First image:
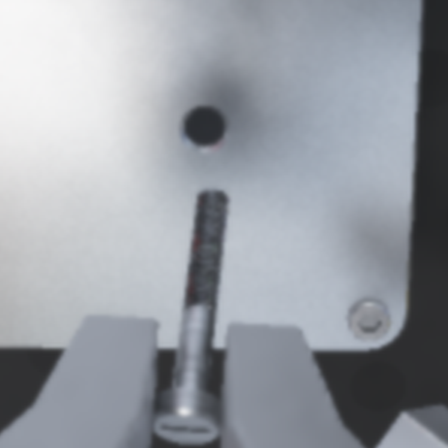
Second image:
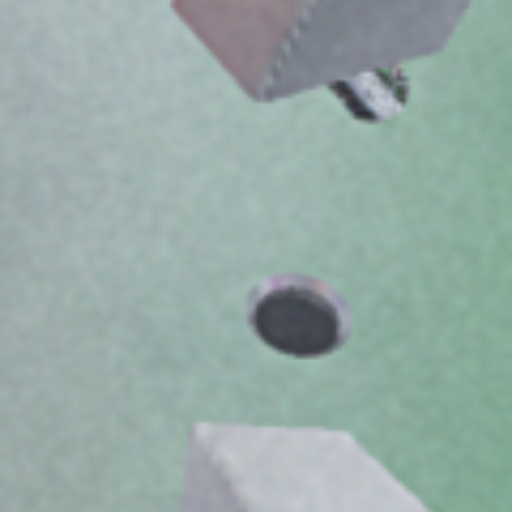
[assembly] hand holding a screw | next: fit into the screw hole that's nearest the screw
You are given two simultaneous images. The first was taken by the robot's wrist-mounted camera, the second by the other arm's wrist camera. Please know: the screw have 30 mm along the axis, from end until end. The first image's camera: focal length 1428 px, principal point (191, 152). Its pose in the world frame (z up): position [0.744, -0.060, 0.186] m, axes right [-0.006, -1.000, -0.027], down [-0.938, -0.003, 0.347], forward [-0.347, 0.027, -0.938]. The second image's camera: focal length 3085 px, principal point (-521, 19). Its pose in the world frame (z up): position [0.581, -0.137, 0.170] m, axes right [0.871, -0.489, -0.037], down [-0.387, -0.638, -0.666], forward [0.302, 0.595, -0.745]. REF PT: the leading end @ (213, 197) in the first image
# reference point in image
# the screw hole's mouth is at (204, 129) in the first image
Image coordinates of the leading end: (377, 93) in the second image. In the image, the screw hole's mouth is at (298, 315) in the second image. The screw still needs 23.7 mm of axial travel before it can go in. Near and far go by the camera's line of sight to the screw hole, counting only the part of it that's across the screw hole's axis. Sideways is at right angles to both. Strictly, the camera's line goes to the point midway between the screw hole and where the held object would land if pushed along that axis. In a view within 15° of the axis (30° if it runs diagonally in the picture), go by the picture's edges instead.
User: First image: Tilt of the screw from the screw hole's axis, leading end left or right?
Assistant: right
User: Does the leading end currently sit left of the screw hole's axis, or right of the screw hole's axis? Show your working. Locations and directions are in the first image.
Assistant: Leading end at (213, 197), screw hole at (204, 129)
Gap along the axis ≈ 23.7 mm
Pushed straight in, it lands at (215, 130)
Its miss has a component of 10.8 px right
Scale that way ≈ 7.48 px/mm
Offset = 10.8 / 7.48 = 1.4 mm
Answer: right
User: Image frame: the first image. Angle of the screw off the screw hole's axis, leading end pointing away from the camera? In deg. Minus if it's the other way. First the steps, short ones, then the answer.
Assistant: If it were straight, the screw would be seen about 22° from end-on
It's seen about 55° from end-on
Its rear end leans 55 - 22 = 33° away from the camera, so its leading end points toward the camera
Answer: -33
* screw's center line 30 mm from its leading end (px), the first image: (185, 427)
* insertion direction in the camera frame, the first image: [0.03, -0.35, 0.94]
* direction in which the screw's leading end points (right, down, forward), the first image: [0.11, -0.79, 0.60]
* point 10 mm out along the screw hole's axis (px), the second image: (324, 220)
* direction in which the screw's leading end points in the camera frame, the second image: [0.54, 0.41, 0.74]
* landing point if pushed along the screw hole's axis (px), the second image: (311, 331)
